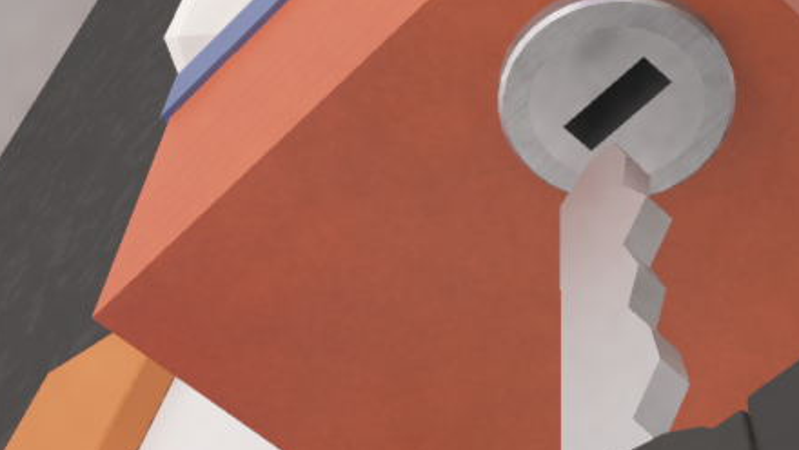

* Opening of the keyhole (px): [617, 104]
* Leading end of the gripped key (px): [613, 162]
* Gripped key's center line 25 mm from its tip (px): [626, 384]
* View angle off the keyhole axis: 30°
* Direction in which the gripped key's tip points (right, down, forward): [0.03, -0.48, 0.87]
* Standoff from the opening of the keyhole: 10.6 mm
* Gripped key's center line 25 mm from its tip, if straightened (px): [638, 374]
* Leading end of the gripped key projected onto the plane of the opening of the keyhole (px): [605, 95]

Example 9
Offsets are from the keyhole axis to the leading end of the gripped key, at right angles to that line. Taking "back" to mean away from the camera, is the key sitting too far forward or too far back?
too far forward

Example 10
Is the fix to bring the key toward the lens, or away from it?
Away from the lens, 1.0 mm.

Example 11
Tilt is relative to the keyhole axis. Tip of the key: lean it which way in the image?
Left

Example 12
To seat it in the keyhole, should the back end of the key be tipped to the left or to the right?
right

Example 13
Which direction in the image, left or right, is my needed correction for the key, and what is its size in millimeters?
Right, 0.9 mm

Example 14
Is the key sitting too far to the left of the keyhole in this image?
Yes

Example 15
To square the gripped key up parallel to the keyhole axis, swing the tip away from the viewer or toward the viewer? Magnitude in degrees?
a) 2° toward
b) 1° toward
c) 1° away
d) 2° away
d

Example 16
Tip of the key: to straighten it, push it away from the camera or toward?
Away
